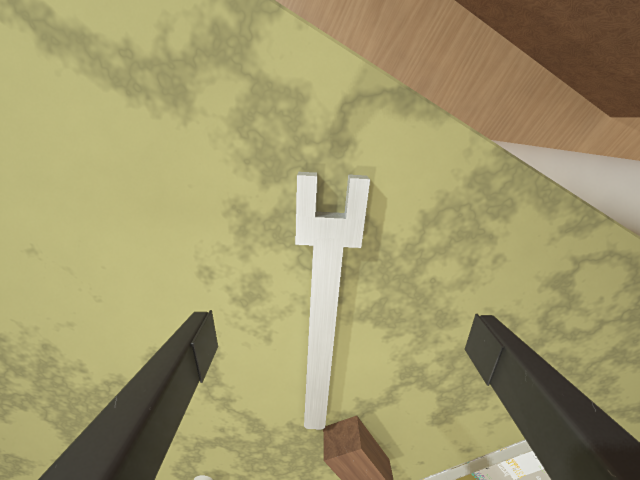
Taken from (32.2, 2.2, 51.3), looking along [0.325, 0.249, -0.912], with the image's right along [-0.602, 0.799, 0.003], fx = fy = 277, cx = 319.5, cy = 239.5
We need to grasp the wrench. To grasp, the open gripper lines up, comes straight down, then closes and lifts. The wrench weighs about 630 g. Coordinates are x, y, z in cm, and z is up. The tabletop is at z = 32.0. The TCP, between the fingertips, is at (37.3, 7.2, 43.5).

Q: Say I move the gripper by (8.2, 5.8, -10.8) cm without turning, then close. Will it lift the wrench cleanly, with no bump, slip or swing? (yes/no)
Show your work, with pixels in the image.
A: Open fingertips: (272, 331) and (379, 332)
Their height above the table: 0.6 cm
Way in: clear.
The fingers overlap it by 0.6 cm from their tips.
Width at the pads: 2.1 cm
Once gripped, the pads press on it head-on.
Weight: about 630 g
Center of mass: (322, 315), 1.8 cm horizontally from the middle of where it's gripped
The pads can hold that.
Answer: yes

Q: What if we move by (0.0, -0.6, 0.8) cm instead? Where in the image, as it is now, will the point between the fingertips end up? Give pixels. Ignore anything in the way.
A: (332, 339)

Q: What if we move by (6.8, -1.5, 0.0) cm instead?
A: (217, 411)

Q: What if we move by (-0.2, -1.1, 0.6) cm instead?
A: (320, 323)

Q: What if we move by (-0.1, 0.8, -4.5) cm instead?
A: (348, 275)

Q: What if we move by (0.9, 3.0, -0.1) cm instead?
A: (385, 376)

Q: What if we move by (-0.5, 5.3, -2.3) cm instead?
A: (430, 340)

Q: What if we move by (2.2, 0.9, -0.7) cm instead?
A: (325, 360)

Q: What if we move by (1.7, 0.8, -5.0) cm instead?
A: (327, 293)
